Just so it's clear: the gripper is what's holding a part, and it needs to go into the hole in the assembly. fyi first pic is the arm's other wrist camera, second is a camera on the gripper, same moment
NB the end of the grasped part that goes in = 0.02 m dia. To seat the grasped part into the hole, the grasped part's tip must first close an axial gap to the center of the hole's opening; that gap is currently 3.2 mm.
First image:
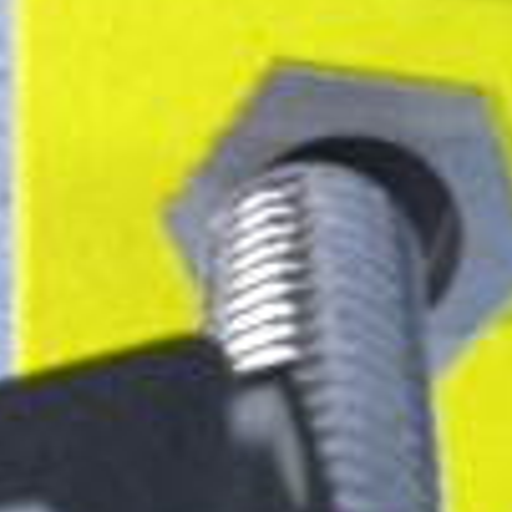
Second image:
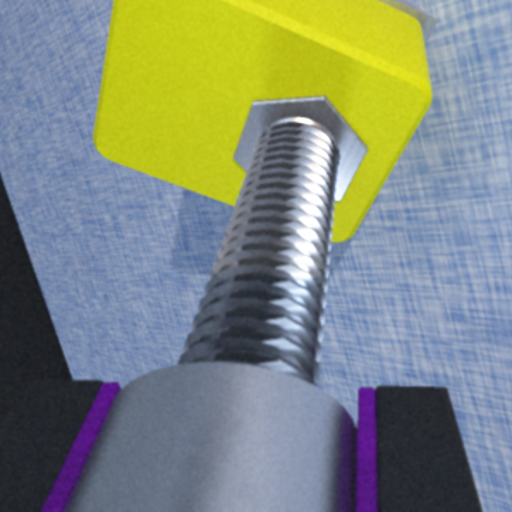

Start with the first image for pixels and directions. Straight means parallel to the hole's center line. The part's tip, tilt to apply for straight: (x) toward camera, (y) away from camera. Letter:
x
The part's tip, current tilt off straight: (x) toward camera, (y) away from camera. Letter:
y
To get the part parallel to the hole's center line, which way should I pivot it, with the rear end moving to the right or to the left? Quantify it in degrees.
0.5 deg left
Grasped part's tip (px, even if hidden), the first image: [311, 266]
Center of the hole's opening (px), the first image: [348, 243]
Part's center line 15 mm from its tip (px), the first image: [310, 356]
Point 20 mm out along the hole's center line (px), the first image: [348, 373]
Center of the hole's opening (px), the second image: [299, 154]
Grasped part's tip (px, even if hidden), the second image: [298, 150]
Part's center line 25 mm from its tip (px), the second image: [283, 219]
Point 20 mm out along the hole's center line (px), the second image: [283, 204]
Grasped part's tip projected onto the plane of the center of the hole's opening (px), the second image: [300, 143]
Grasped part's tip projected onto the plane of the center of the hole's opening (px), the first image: [312, 246]
